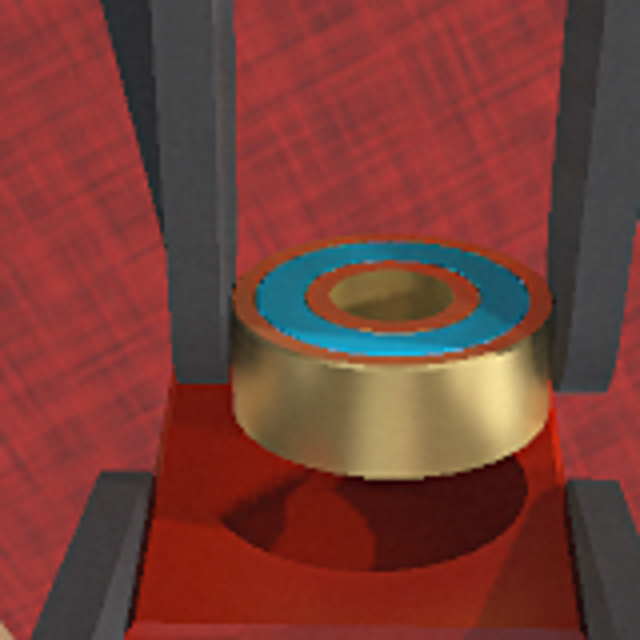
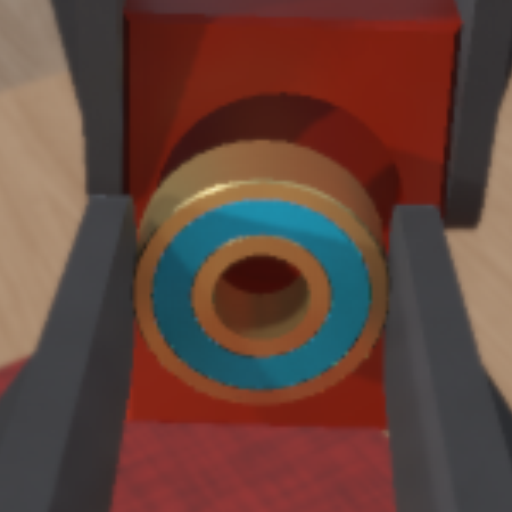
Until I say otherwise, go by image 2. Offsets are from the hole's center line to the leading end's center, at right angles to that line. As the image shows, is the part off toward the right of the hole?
No
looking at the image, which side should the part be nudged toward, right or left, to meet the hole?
right
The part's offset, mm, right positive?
-2.2 mm
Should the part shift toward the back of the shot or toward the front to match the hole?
Toward the front
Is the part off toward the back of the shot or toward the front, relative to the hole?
Toward the back
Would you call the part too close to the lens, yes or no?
No
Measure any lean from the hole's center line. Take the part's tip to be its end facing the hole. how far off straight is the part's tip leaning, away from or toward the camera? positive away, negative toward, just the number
-2°
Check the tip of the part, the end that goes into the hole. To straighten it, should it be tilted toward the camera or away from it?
Away from it
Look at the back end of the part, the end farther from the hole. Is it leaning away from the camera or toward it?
Away
